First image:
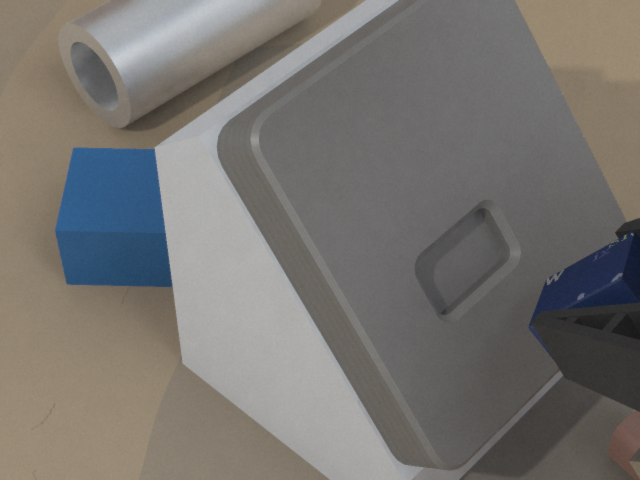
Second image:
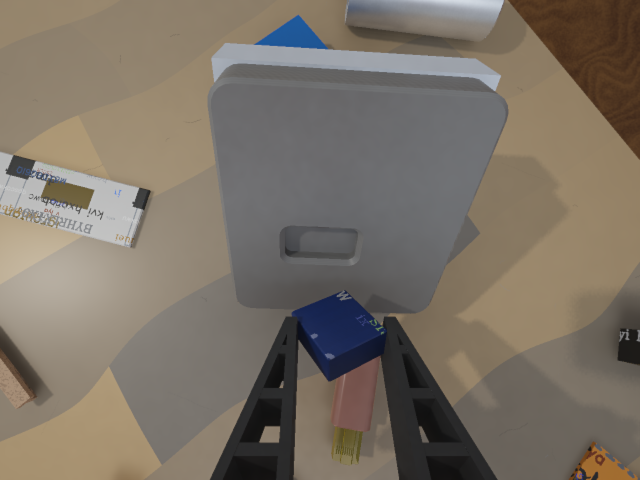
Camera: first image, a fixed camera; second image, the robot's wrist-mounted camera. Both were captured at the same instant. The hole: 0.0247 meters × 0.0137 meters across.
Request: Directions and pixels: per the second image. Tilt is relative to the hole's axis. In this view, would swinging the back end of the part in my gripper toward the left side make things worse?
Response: No

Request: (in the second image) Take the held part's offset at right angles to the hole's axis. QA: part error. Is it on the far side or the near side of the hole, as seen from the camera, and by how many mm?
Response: Far side, 16.0 mm

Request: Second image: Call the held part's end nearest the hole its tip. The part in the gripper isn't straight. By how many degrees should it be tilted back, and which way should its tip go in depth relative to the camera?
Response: 9°, tip toward the camera

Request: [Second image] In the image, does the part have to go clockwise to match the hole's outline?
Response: Yes.

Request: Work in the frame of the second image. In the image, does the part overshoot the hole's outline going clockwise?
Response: No.

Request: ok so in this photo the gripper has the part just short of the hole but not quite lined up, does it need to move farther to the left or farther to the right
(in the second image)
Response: farther to the right
